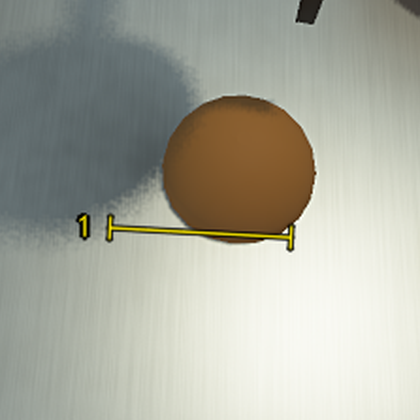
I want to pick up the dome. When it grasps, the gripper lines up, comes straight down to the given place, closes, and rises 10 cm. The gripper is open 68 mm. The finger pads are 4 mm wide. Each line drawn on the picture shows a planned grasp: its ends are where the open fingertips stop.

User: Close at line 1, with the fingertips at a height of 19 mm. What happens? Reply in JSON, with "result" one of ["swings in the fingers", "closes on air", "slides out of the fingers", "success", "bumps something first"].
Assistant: {"result": "closes on air"}
